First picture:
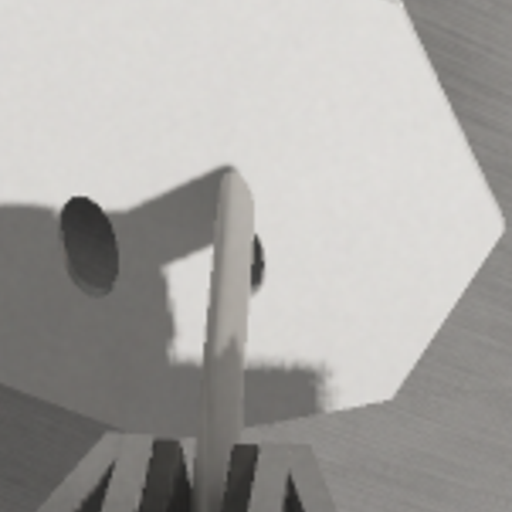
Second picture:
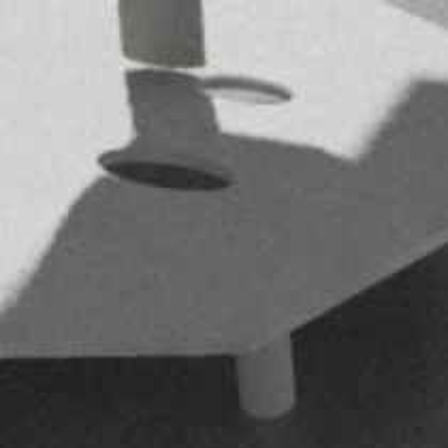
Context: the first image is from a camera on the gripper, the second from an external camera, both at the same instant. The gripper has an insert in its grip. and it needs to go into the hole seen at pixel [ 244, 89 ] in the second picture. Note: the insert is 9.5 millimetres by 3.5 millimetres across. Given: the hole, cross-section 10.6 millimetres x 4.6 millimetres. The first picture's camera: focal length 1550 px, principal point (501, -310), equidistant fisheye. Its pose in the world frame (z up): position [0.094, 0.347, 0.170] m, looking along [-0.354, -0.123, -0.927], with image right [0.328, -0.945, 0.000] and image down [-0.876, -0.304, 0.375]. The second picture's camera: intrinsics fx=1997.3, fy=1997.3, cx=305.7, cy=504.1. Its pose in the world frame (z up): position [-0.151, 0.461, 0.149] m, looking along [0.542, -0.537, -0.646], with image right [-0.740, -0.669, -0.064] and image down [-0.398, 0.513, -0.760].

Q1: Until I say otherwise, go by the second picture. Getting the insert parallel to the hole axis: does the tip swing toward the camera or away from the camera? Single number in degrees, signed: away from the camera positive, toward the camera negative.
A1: +4
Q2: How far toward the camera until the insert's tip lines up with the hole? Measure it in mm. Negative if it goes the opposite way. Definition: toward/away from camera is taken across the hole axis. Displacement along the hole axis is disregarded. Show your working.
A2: The second picture: tip at (163, 59), hole at (244, 89)
The first picture: tip at (236, 207), hole at (241, 262)
Let g be the gap along the axis, d the offset away from the second picture's camera, and s the offset to the right in the second picture
s ≈ -7.8 mm
In the second picture it looks 3.7 mm out along the axis: 0.88 g + 0.48 d + 0.01 s = 3.7
In the first picture it looks -5.4 mm out along the axis: 0.7 g - 0.48 d + 0.54 s = -5.4
Solving: g = 1.6 mm, d = 4.9 mm
Final answer: +4.9
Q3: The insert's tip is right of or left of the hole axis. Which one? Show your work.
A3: Tip at (163, 59), hole at (244, 89)
Gap along the axis ≈ 1.6 mm
Pushed straight in, it lands at (165, 73)
Its miss has a component of 76.5 px left
Scale that way ≈ 9.85 px/mm
Offset = 76.5 / 9.85 = 7.8 mm
Final answer: left
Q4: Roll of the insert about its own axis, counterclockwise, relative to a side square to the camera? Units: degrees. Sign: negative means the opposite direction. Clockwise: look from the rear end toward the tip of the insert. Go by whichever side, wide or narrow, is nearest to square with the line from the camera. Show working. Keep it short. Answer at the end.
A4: Across its tip, its midline runs from (123, 53) to (204, 65)
Square to the camera, that would run from (118, 62) to (209, 56)
So it's rolled about 28° clockwise
Final answer: -28
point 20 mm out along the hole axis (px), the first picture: (214, 402)
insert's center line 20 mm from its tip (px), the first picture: (225, 350)
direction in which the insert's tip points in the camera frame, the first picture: [-0.08, -0.38, 0.92]
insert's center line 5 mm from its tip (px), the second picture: (160, 12)
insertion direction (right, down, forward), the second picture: [0.06, 0.76, 0.65]
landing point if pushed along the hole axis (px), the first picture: (239, 196)
